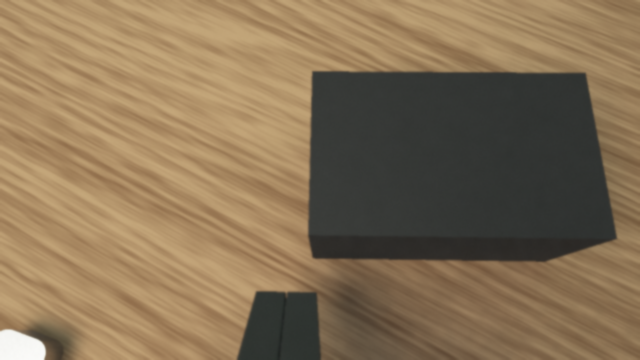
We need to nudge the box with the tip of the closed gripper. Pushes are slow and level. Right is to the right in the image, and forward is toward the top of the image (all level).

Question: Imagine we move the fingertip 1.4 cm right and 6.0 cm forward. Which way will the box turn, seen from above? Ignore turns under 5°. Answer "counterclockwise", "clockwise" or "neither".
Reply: clockwise

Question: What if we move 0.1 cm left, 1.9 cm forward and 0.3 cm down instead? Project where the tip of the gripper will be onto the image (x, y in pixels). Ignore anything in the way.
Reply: (285, 242)

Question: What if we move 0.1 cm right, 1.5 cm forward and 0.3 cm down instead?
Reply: (294, 254)

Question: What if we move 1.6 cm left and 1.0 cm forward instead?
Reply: (226, 271)

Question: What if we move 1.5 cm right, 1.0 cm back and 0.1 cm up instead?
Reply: (349, 356)
